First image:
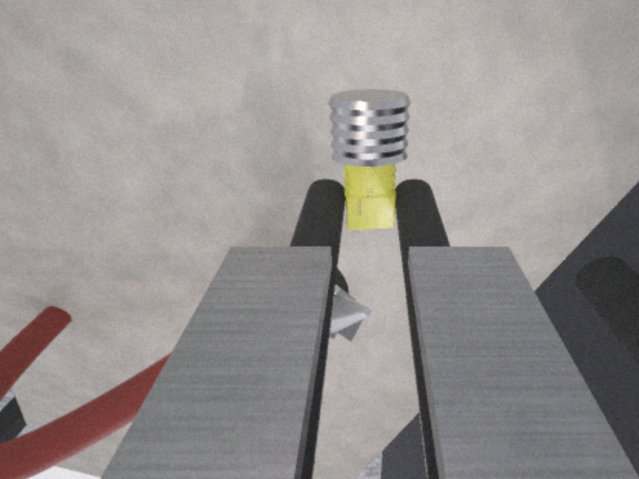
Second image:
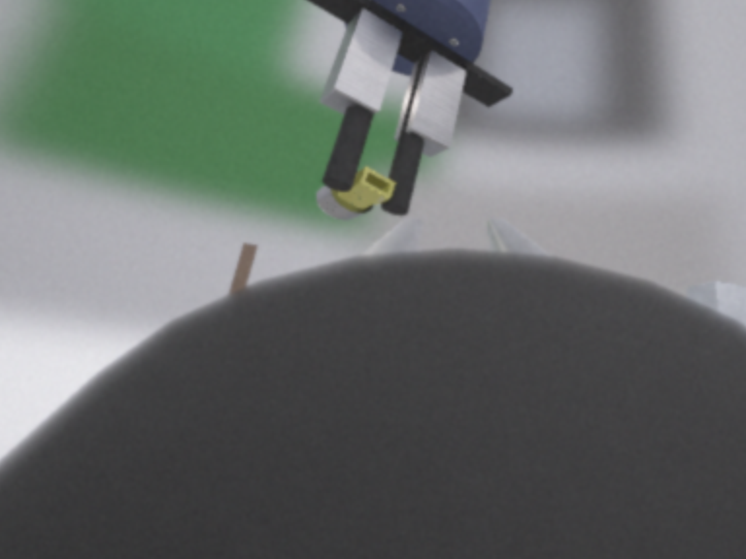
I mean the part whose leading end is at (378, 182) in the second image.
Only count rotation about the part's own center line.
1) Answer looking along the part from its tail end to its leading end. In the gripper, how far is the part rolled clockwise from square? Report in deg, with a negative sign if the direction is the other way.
-5
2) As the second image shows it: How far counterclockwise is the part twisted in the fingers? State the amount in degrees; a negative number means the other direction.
-5
